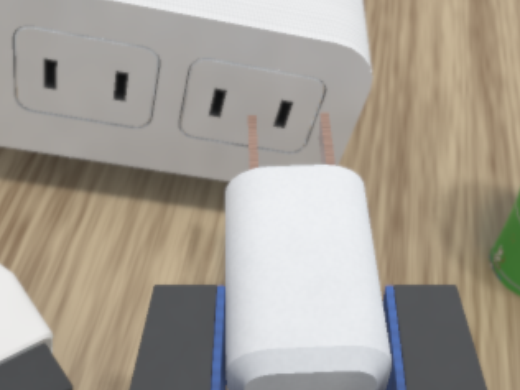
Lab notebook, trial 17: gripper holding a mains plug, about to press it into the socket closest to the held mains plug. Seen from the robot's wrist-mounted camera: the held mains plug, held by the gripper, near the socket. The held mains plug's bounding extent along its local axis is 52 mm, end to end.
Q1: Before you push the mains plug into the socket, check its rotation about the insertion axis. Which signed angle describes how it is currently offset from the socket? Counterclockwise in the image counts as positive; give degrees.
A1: +13°
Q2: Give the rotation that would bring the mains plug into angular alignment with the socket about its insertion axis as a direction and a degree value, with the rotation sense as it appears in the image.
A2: clockwise 13 deg
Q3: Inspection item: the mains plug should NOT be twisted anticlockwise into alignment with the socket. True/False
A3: True
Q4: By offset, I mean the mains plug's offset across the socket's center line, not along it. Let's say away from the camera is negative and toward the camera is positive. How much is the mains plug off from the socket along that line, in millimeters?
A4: +4.1 mm
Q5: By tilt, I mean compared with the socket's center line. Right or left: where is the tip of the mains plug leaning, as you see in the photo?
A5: left
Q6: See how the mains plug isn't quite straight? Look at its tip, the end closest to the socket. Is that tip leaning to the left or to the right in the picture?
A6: Left
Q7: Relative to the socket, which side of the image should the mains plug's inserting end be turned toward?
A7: Right
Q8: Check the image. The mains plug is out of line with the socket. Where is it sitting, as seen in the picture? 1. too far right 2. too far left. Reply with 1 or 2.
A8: 1
